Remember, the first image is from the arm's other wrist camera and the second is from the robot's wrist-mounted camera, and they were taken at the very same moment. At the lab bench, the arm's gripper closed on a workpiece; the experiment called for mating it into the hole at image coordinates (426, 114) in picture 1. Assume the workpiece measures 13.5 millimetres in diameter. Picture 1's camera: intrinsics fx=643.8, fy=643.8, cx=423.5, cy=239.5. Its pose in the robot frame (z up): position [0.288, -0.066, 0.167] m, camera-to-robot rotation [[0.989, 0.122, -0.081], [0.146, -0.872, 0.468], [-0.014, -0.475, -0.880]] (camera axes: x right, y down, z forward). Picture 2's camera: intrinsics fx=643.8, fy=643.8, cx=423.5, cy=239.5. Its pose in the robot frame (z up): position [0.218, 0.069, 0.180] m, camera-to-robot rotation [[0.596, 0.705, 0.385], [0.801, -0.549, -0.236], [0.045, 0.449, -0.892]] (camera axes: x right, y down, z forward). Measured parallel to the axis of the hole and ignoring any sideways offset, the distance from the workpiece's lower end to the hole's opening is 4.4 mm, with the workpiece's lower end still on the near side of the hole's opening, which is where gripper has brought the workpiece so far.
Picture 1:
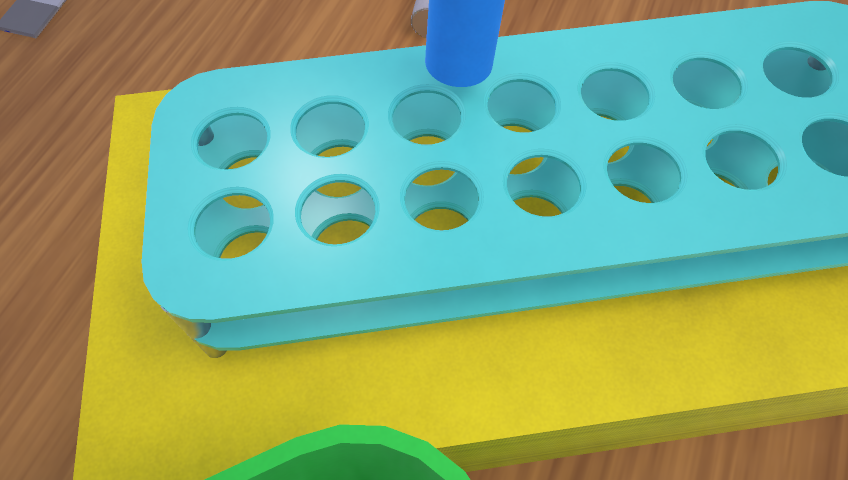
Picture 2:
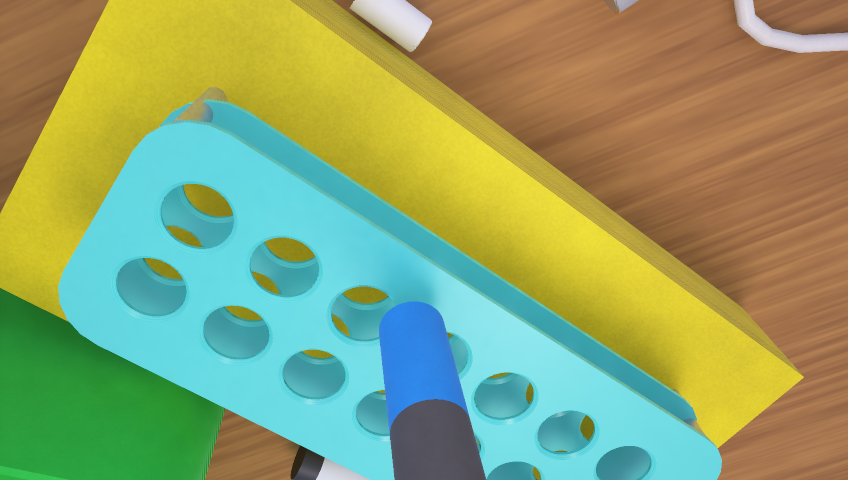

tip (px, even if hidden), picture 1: (457,69)
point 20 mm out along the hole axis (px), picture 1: (425,40)
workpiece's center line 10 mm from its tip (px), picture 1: (462,30)
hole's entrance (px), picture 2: (363,316)
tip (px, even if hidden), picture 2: (410,323)
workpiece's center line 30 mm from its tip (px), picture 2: (429,426)
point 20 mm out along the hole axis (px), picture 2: (359,376)
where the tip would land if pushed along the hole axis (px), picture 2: (410,312)
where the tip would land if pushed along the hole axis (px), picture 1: (457,84)
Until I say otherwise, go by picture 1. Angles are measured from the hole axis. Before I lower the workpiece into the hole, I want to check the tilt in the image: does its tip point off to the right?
No
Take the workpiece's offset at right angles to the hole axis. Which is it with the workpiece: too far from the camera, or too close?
Too far from the camera, 7.8 mm.
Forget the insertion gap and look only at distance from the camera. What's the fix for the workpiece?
Move it toward the camera.
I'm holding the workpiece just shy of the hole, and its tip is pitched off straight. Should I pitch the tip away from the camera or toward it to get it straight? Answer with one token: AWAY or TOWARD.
AWAY
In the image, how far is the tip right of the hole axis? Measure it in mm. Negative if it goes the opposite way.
6.2
